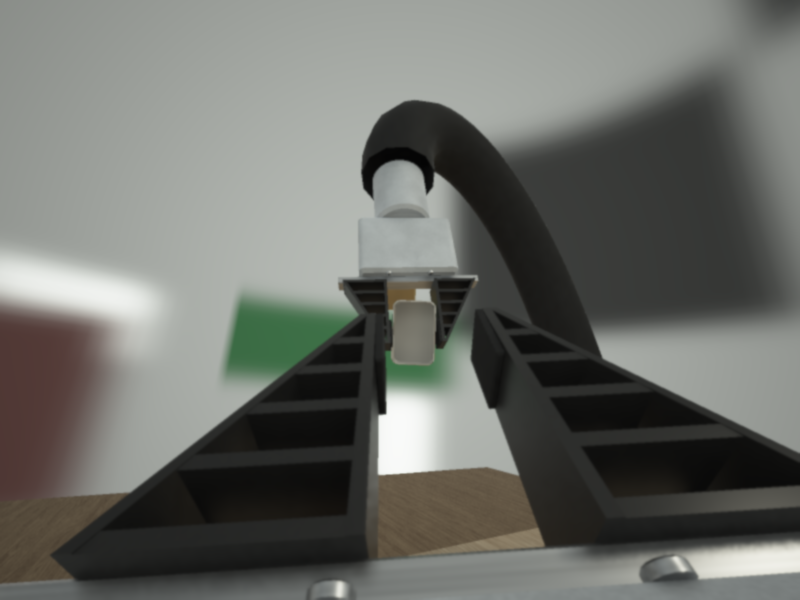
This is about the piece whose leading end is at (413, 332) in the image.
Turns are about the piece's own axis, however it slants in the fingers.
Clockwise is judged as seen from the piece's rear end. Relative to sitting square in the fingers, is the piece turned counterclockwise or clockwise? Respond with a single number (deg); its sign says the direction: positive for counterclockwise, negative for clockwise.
+4

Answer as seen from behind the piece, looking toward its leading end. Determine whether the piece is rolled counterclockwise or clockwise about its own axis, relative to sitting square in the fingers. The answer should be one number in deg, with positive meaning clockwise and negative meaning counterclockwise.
-4

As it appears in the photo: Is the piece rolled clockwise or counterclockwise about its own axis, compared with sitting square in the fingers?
clockwise

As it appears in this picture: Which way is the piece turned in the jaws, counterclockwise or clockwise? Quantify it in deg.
4° clockwise
